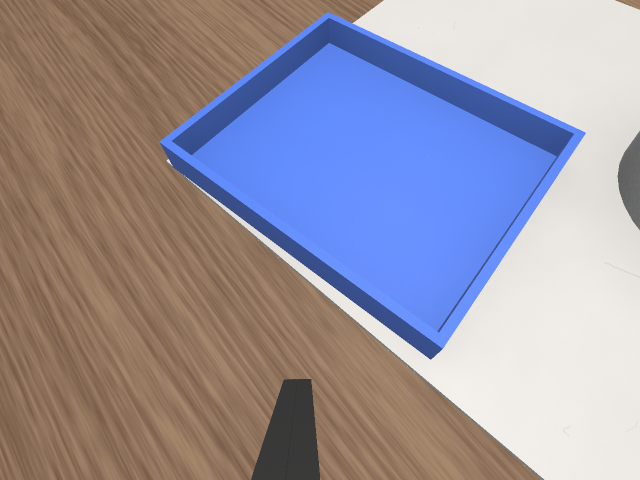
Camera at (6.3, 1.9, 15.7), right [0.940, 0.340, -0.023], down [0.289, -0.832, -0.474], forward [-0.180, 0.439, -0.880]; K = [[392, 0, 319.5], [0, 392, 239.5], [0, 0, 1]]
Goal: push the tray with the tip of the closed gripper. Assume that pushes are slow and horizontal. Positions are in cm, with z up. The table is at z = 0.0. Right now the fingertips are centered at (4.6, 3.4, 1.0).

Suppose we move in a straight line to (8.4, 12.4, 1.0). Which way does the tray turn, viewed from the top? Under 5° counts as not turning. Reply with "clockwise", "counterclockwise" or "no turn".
counterclockwise
